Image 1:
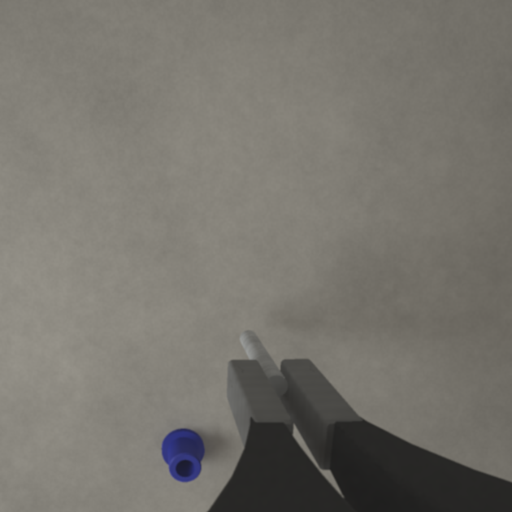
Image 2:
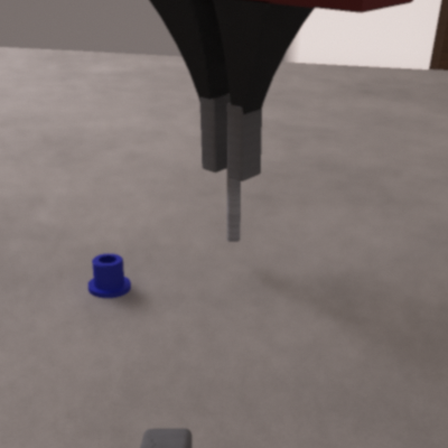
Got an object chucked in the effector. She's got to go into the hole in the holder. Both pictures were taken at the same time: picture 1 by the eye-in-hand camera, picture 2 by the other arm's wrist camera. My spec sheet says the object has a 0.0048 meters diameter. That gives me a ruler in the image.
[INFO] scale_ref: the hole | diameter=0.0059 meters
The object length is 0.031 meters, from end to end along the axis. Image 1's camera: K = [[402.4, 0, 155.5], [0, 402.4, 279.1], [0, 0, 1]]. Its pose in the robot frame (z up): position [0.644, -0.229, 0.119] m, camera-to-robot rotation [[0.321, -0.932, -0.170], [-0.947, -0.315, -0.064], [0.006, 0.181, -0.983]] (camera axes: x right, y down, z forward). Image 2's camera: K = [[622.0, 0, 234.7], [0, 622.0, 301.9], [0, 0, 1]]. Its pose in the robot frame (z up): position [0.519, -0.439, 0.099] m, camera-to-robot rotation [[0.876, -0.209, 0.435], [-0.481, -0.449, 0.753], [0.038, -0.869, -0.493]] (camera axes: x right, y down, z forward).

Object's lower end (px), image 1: x=248, y=338
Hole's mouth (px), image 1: x=185, y=468
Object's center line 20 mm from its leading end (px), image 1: x=264, y=365
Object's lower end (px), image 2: x=233, y=239
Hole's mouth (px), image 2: x=107, y=259
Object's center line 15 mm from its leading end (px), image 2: x=233, y=198
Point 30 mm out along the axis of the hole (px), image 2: x=101, y=168
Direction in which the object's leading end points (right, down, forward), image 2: [-0.01, 0.89, 0.46]
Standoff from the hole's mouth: 0.3 mm
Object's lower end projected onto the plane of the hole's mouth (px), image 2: x=233, y=240
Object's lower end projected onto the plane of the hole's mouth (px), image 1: x=248, y=337

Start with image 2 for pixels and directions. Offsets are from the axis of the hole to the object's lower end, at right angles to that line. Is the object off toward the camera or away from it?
away

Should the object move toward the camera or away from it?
toward

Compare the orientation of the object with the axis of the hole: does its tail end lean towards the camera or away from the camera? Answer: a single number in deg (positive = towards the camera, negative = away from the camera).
-2.1
